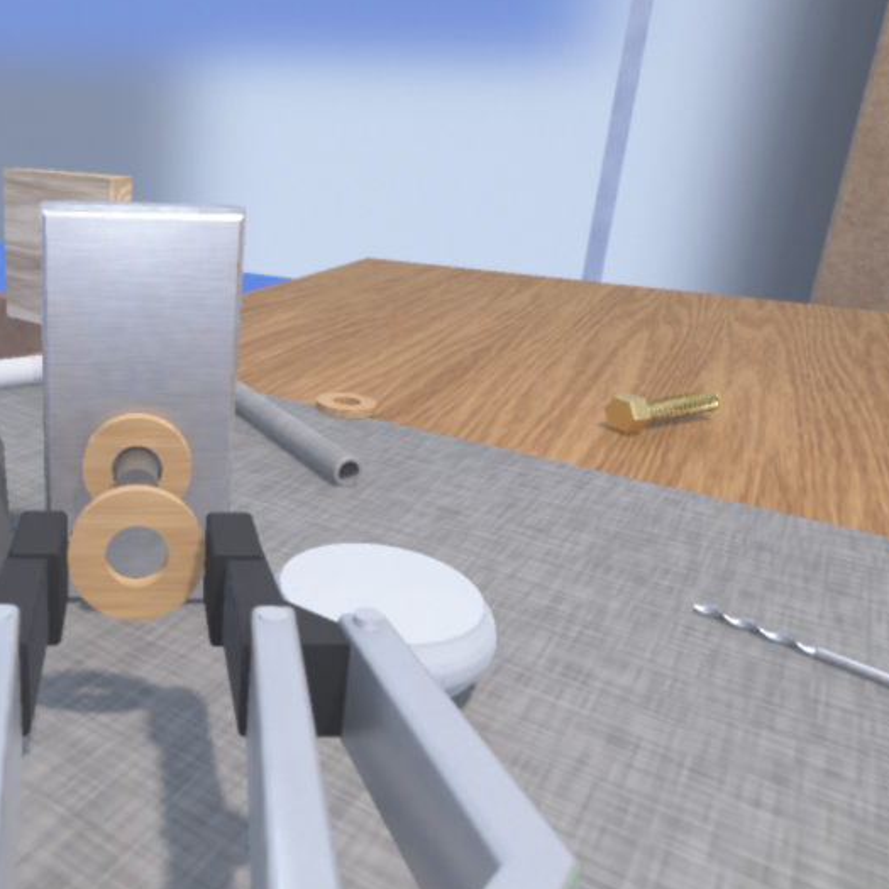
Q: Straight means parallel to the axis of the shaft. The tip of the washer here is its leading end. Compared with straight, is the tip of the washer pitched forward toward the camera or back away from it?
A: The tip is pitched back away from the camera.

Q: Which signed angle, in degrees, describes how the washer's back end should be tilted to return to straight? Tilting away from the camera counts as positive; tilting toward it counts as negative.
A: +7°

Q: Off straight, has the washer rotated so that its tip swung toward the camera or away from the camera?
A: Away from the camera
